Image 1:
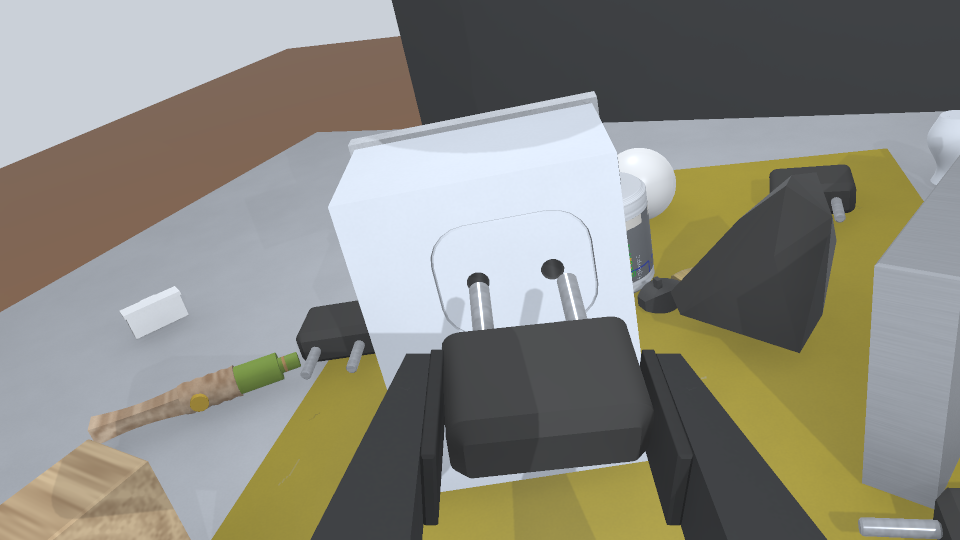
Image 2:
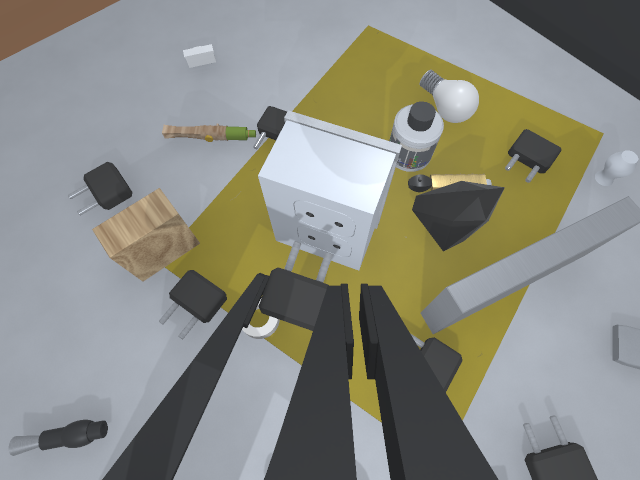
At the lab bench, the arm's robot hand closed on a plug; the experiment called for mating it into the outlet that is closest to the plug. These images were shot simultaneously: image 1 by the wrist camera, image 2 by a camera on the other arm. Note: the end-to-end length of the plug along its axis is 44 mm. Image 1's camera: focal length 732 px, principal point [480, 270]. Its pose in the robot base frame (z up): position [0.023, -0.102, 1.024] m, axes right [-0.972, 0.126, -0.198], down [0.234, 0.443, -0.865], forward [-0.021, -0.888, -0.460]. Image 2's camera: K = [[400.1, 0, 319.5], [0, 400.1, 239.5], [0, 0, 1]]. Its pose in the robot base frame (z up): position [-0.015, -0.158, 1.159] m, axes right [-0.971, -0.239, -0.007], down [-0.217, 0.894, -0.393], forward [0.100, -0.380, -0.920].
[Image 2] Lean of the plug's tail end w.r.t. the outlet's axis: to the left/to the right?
Right
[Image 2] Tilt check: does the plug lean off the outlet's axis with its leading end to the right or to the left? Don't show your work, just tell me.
Left
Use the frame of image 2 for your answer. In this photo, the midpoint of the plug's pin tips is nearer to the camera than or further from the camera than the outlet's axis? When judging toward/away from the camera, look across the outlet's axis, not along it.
Nearer
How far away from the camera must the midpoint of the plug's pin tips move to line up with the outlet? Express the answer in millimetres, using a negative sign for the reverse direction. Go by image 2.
11
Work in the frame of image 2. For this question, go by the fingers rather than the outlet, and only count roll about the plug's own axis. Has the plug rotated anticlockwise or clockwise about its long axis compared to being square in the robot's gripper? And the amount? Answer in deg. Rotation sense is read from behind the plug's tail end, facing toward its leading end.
Anticlockwise, 4 degrees
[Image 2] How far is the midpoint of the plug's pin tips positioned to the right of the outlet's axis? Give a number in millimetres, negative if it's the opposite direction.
1
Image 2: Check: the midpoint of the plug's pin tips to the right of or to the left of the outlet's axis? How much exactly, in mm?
Right, 1 mm
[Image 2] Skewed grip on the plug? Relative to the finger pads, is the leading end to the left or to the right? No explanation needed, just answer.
Left
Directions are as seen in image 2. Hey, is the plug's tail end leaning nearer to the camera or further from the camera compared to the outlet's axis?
Further
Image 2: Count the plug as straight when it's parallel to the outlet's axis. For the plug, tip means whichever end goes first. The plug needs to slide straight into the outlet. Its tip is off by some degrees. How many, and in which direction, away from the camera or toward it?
12 degrees, toward the camera.
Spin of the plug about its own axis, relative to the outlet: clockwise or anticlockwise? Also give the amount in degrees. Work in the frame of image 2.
Clockwise, 7 degrees
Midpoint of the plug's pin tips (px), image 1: [522, 283]
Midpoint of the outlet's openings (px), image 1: [515, 275]
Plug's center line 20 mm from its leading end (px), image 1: [534, 350]
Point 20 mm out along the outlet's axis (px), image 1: [519, 317]
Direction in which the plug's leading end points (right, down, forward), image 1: [-0.07, -0.64, 0.76]
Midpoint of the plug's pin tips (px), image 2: [313, 247]
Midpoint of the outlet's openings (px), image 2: [324, 219]
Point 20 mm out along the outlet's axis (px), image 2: [312, 247]
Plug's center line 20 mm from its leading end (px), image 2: [302, 280]
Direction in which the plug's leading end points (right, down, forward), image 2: [0.32, -0.93, 0.16]
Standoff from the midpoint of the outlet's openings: 24 mm
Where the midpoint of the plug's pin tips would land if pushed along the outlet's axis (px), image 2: [328, 213]
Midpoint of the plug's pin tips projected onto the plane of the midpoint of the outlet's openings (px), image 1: [517, 236]
